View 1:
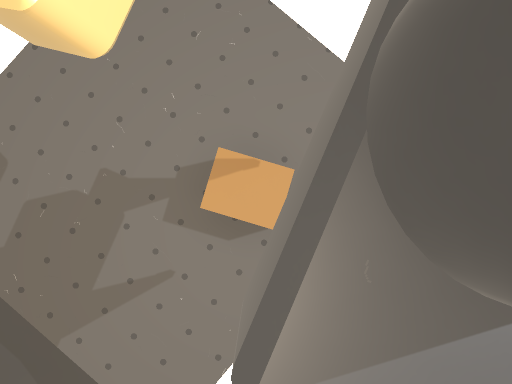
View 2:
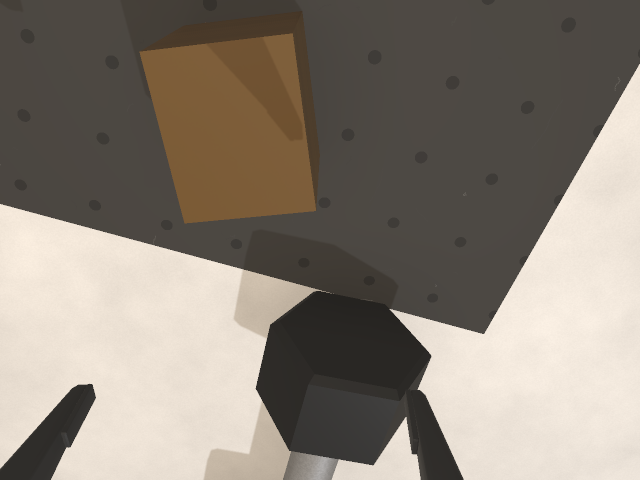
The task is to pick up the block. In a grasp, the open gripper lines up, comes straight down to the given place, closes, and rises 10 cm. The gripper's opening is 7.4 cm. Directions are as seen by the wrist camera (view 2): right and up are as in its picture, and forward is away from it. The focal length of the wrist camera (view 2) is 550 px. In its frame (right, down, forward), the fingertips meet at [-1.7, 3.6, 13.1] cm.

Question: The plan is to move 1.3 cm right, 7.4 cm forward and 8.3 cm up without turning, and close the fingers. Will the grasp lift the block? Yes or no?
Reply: No

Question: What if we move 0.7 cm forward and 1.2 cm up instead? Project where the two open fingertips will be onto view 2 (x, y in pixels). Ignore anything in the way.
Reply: [105, 333] and [400, 338]

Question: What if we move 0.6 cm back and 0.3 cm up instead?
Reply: [84, 382] and [408, 387]
